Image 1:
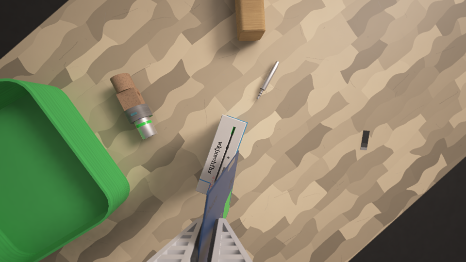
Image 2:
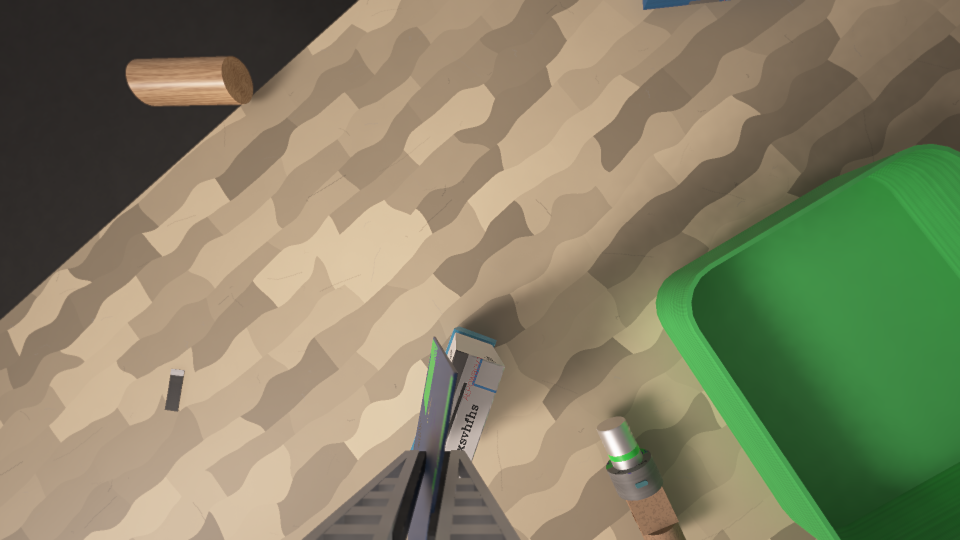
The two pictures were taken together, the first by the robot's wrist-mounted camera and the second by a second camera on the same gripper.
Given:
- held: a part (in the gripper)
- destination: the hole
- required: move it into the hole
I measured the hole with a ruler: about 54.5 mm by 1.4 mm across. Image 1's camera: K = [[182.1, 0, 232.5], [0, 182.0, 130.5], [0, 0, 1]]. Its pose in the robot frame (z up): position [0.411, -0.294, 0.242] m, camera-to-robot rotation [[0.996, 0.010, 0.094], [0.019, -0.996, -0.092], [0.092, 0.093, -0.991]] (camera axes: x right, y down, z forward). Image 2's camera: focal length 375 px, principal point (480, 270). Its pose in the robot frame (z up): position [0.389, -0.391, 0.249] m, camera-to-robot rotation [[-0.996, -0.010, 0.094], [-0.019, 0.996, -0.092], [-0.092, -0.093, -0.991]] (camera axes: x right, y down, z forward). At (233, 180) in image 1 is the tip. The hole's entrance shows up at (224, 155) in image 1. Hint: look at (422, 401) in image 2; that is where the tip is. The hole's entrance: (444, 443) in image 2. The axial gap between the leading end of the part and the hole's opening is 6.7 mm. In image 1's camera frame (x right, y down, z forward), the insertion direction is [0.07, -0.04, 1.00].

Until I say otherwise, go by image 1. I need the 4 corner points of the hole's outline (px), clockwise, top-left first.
(233, 127), (234, 128), (215, 183), (213, 182)
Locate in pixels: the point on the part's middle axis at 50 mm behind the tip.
(219, 211)
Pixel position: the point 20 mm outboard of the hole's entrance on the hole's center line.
(221, 160)
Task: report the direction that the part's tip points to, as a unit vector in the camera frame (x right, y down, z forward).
[0.17, -0.09, 0.98]
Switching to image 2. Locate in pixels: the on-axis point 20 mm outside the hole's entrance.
(443, 465)
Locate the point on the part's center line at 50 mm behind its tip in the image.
(426, 445)
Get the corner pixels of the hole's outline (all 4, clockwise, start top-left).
(463, 384), (466, 385), (425, 502), (421, 501)
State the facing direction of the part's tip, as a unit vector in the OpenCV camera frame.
[-0.17, 0.09, 0.98]
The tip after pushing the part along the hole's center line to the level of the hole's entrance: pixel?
(424, 396)
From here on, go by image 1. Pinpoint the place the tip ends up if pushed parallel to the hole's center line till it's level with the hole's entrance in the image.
(234, 178)
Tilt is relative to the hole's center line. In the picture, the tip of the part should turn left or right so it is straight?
left
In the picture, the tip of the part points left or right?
right
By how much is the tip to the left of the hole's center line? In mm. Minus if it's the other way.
-8.8
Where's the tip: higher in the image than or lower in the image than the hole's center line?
Lower
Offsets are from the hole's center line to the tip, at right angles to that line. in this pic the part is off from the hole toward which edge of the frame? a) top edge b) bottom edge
b
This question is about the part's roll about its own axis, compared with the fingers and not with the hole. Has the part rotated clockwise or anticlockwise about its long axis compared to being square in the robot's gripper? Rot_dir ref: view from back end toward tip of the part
Clockwise
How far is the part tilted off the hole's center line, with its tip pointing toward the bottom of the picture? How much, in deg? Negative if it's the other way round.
-3
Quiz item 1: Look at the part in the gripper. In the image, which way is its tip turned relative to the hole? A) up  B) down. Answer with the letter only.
A
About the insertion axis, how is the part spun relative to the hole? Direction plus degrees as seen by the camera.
CCW 10°
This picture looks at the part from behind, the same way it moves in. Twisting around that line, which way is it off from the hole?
Counterclockwise.
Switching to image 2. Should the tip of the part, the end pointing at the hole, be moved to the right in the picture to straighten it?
Yes
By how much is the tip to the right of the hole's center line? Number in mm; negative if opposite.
-11.6
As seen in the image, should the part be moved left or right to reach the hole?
Right
